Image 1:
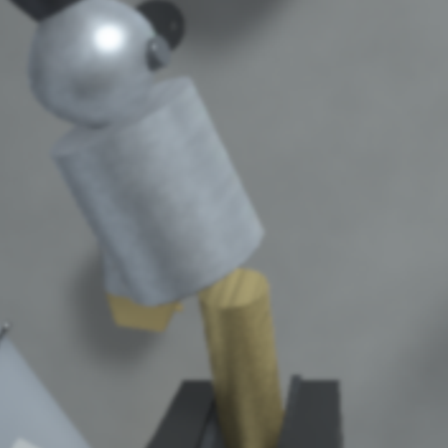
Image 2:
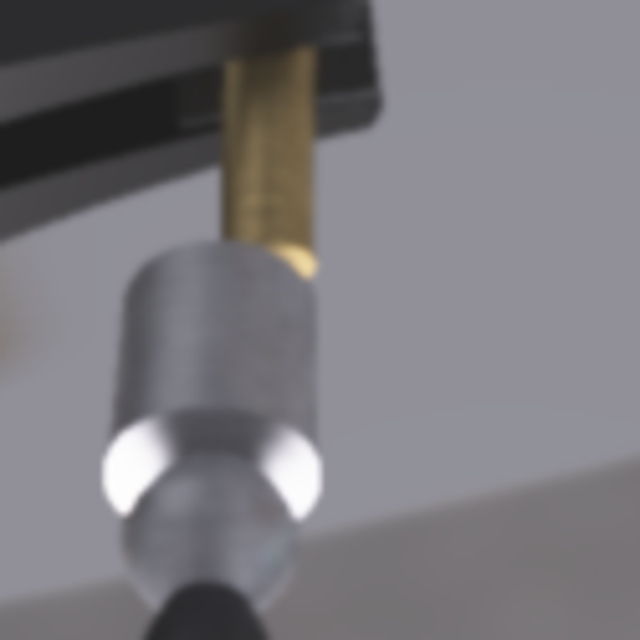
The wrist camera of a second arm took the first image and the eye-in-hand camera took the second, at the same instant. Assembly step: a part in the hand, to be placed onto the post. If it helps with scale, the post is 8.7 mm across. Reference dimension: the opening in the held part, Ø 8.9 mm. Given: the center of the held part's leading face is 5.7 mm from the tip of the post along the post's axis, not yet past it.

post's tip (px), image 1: [232, 287]
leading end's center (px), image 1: [196, 263]
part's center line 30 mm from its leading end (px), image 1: [77, 31]
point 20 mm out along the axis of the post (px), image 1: [212, 136]
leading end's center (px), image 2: [220, 309]
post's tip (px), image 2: [266, 265]
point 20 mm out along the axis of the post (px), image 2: [263, 469]
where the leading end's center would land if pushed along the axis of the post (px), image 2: [222, 253]
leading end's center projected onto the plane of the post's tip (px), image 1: [202, 303]

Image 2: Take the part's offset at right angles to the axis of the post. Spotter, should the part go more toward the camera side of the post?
No

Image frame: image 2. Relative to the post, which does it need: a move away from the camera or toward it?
away

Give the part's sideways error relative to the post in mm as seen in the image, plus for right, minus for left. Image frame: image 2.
-4.0 mm

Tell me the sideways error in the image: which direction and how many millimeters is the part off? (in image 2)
Left, 4.0 mm

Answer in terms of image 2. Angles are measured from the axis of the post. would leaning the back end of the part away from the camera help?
yes

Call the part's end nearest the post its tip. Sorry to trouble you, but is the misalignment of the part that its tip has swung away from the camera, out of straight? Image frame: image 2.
Yes

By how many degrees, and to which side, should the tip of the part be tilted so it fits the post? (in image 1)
18° to the left

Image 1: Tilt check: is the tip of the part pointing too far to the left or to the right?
right
